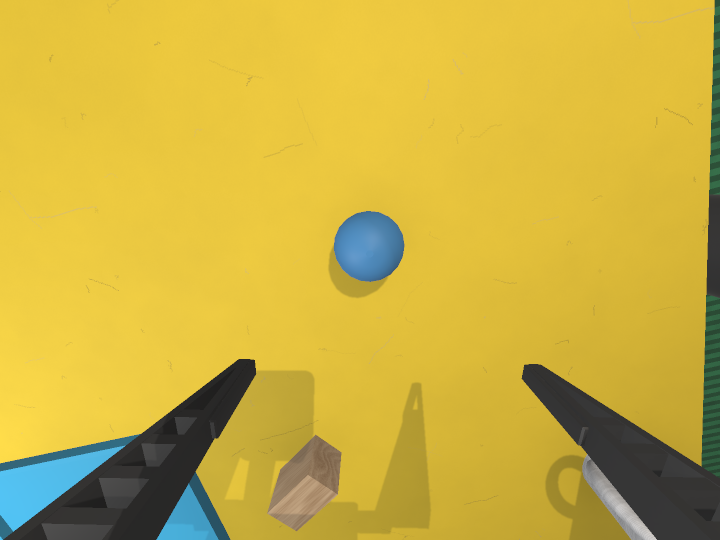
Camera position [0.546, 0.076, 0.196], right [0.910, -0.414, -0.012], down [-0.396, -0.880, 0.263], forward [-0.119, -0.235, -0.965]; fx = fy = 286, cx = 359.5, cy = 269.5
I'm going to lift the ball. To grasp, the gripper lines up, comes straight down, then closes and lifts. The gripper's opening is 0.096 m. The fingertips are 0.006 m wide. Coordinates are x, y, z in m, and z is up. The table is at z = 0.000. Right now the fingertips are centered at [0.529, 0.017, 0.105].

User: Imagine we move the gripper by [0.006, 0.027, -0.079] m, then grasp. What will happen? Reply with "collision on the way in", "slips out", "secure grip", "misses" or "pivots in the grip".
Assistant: secure grip

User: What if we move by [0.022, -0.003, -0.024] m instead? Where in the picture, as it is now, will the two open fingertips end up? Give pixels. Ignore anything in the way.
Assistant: [323, 321] and [544, 324]

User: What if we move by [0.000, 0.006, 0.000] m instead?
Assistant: [247, 353] and [517, 357]

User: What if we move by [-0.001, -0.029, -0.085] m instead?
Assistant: [321, 327] and [465, 329]

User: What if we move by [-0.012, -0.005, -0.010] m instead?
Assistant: [245, 372] and [481, 376]
